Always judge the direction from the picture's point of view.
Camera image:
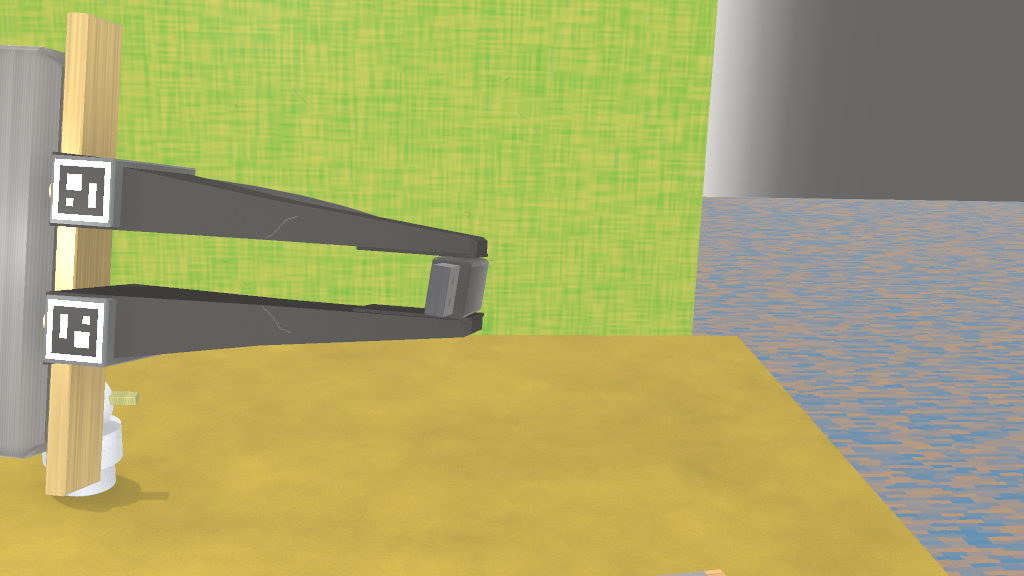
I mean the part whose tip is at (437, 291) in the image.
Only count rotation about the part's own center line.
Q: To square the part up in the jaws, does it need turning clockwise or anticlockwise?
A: anticlockwise

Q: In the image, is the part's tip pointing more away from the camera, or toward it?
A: toward
